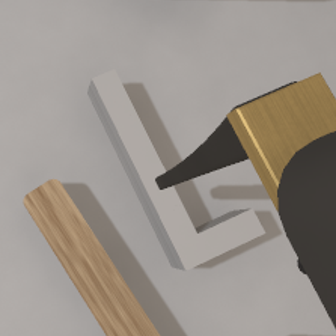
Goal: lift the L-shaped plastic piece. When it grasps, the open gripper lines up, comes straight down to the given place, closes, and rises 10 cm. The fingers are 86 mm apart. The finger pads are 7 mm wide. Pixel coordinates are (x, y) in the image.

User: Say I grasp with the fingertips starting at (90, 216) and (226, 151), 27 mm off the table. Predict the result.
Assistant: The fingers miss it, and close on air.
